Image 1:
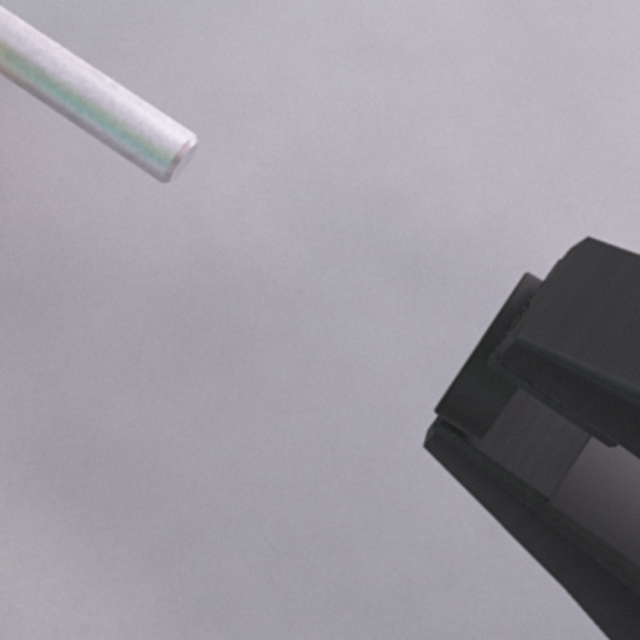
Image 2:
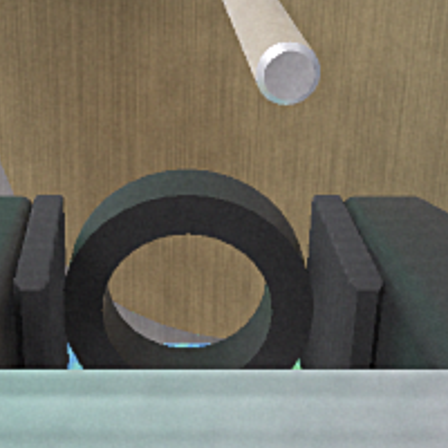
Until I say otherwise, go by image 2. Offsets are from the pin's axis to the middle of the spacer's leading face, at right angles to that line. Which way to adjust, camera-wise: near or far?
Near.
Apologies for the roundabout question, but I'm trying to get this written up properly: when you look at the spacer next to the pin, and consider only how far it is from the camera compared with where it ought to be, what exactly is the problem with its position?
It's too far from the camera
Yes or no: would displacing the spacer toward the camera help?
Yes
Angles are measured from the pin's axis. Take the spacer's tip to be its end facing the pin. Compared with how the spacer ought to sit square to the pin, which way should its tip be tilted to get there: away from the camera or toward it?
Toward it
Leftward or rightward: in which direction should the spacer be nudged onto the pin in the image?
Rightward
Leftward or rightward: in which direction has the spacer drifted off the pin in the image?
Leftward
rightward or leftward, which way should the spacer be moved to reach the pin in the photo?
rightward
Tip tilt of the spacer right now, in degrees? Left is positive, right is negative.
-1.9°
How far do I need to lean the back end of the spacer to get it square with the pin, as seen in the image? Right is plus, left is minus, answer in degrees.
1.9°
